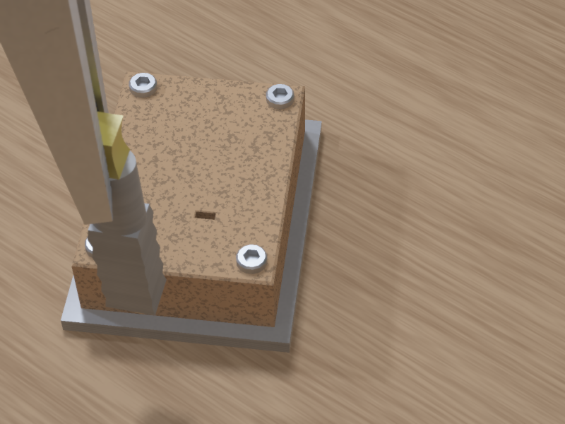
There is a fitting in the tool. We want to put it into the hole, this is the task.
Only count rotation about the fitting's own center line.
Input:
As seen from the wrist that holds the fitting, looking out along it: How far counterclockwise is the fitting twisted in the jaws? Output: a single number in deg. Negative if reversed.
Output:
-18.2

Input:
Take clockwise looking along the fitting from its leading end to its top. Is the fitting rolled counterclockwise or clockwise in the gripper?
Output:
counterclockwise
